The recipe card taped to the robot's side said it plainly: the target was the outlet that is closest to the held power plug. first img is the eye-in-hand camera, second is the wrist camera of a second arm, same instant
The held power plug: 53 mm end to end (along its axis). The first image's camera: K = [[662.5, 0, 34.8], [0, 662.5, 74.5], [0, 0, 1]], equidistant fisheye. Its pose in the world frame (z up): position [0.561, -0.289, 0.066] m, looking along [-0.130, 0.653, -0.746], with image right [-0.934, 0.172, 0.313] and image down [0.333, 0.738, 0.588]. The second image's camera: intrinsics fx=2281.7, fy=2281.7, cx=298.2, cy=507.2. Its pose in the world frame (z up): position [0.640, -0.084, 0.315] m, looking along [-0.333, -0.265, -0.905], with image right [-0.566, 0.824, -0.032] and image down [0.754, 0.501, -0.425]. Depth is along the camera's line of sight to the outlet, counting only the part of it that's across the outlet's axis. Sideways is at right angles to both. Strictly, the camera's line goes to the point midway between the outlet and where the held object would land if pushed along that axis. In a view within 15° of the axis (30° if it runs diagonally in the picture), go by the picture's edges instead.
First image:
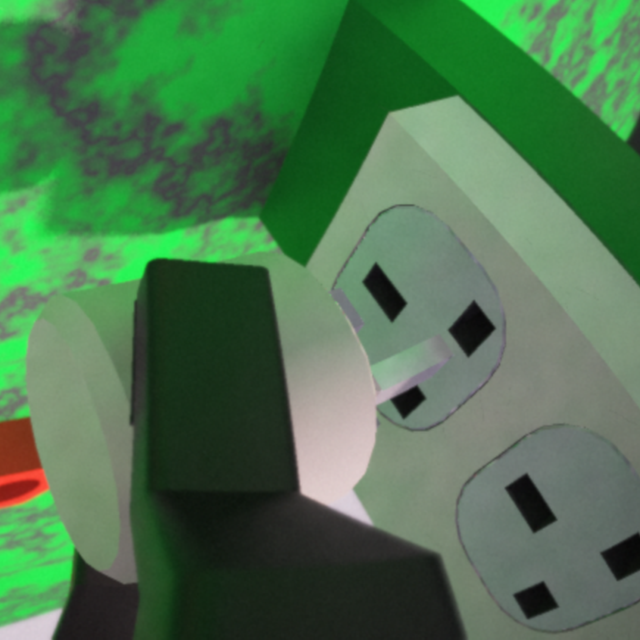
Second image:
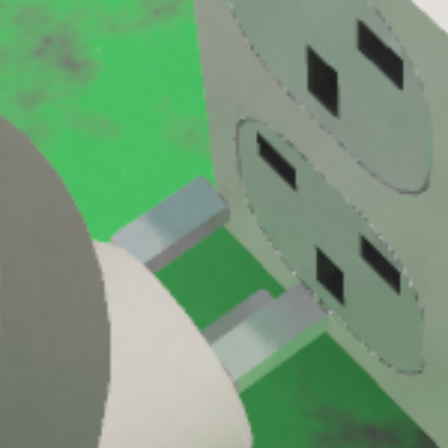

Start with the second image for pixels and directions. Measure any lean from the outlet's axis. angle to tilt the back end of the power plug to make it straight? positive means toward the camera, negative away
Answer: +3°
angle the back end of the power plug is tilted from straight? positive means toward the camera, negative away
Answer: -3°
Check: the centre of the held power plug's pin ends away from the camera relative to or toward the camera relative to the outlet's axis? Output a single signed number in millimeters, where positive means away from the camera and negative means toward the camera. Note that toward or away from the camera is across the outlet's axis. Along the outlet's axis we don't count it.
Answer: -0.5
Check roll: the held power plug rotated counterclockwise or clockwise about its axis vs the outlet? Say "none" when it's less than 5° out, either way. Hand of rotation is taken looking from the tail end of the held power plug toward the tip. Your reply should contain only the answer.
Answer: none
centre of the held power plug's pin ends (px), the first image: (371, 346)
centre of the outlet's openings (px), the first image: (407, 324)
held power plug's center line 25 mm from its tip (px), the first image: (249, 393)
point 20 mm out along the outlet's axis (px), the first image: (323, 364)
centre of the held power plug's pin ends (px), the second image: (271, 283)
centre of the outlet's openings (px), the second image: (329, 249)
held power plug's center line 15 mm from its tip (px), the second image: (185, 344)
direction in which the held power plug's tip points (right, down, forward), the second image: [0.79, -0.58, 0.21]
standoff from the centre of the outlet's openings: 10.1 mm
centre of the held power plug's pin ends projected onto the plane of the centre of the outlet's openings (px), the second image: (326, 243)
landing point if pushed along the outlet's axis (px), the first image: (411, 325)
